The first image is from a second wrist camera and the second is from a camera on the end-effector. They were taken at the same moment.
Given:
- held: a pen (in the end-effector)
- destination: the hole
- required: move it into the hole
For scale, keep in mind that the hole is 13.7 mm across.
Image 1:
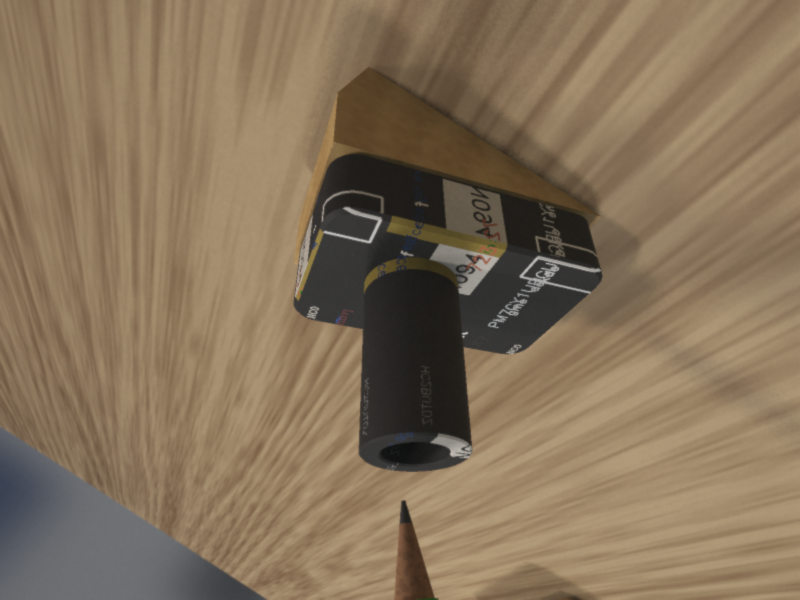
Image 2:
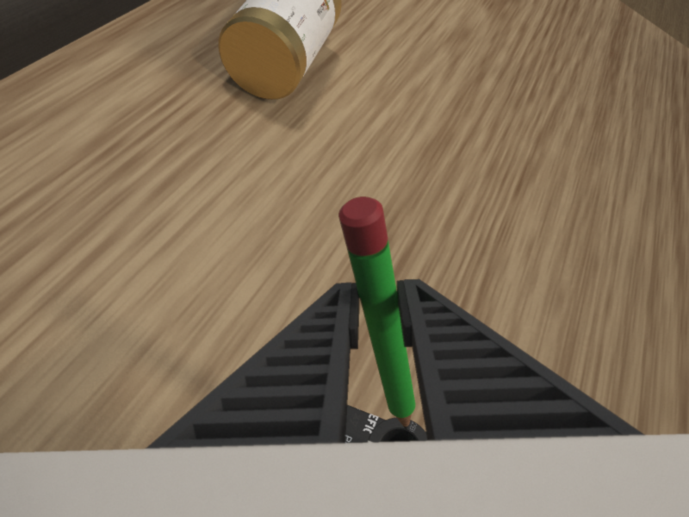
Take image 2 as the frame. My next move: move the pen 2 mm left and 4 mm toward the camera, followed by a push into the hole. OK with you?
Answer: No. Tilt the pen's rear end 6° right and 2° toward the camera, pivoting on its leading end. Then make that move, and push it straight in.
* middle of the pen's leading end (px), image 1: (403, 500)
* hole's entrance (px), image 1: (415, 455)
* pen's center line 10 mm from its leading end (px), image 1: (409, 557)
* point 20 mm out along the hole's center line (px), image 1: (418, 569)
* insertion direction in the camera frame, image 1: [-0.01, -0.83, 0.56]
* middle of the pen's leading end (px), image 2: (406, 428)
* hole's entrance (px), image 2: (399, 448)
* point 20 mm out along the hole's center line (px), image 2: (399, 425)
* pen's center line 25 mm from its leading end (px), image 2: (398, 391)
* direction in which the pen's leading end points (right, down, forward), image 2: [0.19, 0.68, 0.71]
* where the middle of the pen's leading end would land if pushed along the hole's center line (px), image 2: (406, 436)
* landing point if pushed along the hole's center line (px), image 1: (402, 461)

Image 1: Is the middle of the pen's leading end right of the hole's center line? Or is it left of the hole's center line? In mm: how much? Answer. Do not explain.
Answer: left, 2 mm

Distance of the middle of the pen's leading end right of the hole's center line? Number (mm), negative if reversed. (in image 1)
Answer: -2

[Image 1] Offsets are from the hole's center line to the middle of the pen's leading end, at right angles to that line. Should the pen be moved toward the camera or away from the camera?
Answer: toward the camera

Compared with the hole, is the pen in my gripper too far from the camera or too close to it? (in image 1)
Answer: It's too far from the camera.

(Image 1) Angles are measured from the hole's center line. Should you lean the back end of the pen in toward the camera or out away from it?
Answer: toward

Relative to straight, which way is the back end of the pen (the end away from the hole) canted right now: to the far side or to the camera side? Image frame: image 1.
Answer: Far side
